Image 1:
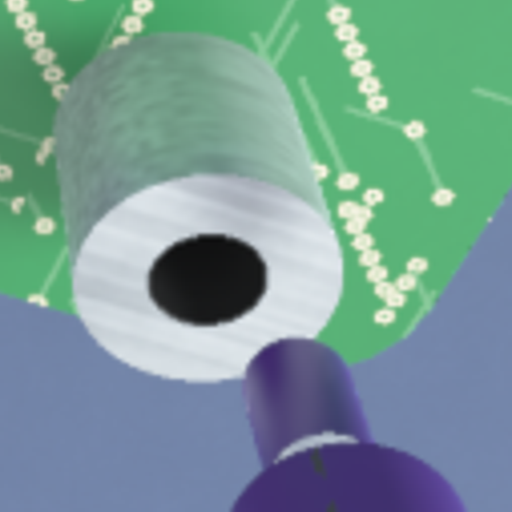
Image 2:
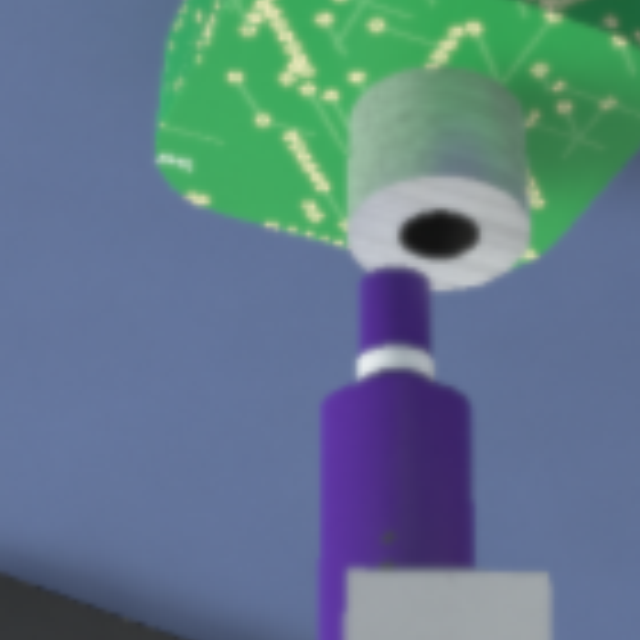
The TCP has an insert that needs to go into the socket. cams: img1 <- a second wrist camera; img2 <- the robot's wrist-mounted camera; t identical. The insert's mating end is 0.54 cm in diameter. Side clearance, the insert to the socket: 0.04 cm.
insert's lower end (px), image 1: (295,381)
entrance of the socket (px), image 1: (207,280)
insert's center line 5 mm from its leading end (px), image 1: (318,456)
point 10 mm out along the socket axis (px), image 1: (244,444)
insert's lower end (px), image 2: (395,282)
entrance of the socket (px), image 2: (439,235)
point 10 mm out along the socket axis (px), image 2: (441,341)
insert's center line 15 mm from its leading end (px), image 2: (396,468)
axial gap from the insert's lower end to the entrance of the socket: 5.5 mm
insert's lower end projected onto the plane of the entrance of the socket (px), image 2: (395,225)
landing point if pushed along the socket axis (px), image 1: (272,295)

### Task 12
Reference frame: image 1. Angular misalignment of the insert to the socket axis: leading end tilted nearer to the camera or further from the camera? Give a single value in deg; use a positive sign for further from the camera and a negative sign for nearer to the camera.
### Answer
+8.7

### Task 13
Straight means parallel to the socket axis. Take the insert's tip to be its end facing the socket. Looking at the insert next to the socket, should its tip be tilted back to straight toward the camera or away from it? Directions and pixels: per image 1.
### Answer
Its tip should be tilted back toward the camera.

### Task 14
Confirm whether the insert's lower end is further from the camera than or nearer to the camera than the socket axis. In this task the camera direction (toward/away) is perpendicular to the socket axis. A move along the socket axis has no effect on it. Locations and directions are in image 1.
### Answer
further

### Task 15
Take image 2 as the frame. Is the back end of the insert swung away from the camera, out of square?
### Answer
Yes

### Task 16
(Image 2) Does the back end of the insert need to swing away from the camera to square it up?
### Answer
No
